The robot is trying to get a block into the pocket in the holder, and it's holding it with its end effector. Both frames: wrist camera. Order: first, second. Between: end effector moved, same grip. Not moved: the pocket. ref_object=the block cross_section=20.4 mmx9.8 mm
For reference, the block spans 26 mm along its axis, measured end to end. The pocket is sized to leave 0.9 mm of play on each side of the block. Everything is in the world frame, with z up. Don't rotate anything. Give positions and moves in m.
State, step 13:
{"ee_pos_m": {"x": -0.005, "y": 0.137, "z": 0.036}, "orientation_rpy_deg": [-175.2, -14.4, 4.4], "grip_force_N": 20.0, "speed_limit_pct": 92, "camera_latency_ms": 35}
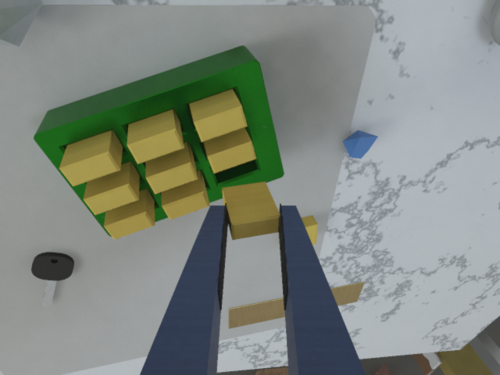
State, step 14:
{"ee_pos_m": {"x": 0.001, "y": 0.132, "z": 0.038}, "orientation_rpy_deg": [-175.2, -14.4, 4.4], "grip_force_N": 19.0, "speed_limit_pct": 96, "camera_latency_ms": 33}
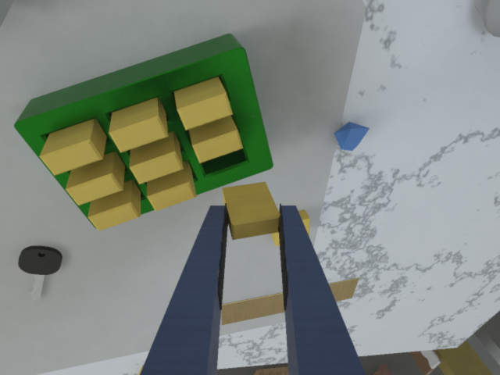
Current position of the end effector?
{"x": 0.001, "y": 0.132, "z": 0.038}
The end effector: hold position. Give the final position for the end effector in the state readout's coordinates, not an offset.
{"x": 0.001, "y": 0.132, "z": 0.038}
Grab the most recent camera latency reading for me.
33 ms
